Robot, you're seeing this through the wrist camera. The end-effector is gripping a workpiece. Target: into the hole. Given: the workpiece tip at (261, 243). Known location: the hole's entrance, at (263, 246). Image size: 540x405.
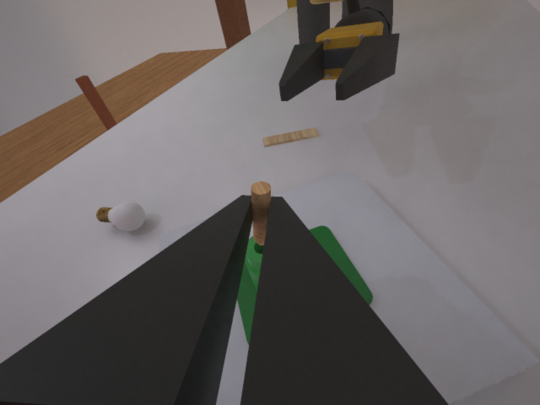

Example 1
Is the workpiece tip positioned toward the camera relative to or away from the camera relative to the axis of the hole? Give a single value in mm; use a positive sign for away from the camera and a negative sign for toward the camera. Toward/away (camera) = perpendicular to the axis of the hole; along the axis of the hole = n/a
-0.3
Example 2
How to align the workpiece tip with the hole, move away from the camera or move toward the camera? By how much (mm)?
away, 0.3 mm
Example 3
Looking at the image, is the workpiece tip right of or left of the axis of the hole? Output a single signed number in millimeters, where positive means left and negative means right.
+0.1
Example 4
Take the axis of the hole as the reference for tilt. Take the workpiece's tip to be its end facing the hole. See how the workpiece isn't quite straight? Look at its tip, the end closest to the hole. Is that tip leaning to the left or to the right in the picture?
Left
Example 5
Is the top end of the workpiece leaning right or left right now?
Right
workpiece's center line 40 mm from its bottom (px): (260, 191)
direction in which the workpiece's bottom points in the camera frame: [-0.01, 0.73, 0.69]
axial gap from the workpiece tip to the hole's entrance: 3.2 mm
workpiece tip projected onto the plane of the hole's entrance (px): (262, 246)
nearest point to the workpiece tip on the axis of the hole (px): (262, 242)
